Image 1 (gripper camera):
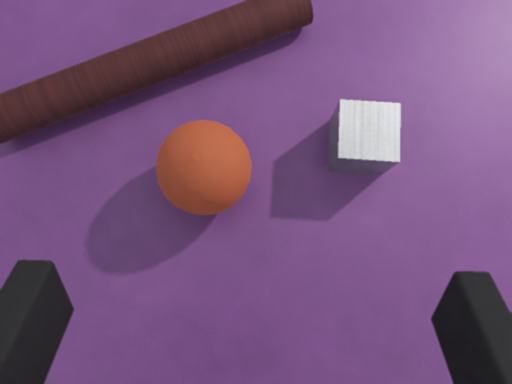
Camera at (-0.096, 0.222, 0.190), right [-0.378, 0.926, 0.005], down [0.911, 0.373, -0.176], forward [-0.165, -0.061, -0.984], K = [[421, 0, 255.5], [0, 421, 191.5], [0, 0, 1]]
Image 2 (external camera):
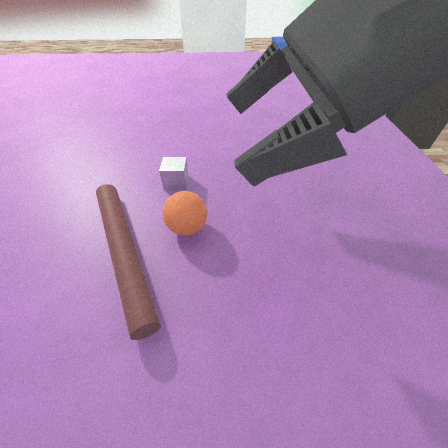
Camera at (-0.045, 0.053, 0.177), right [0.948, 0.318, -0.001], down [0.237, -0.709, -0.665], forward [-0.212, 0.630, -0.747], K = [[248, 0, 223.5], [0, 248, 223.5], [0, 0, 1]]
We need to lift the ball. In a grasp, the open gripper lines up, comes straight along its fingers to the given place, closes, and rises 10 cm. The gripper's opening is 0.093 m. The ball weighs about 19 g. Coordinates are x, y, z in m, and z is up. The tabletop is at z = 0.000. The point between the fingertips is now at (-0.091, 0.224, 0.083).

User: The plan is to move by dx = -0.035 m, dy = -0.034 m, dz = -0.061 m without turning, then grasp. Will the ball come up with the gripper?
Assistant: Yes

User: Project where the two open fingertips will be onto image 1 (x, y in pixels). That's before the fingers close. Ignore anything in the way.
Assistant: (95, 166) and (322, 172)

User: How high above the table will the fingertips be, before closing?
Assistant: 0.022 m
